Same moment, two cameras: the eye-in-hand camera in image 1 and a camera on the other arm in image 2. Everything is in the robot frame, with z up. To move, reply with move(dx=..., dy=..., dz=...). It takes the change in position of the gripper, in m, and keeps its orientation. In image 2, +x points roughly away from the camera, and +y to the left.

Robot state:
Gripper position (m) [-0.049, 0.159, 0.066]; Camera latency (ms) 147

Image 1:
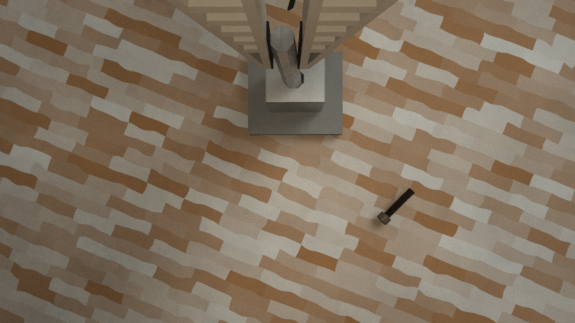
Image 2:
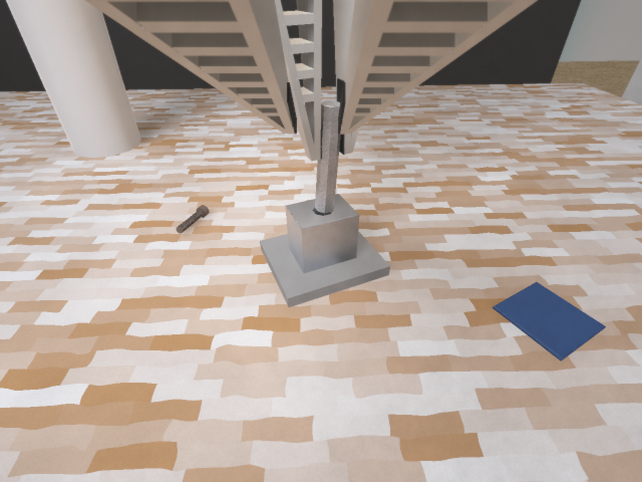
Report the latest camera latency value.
147 ms
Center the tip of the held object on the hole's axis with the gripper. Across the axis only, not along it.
move(dx=-0.001, dy=0.001, dz=0.000)
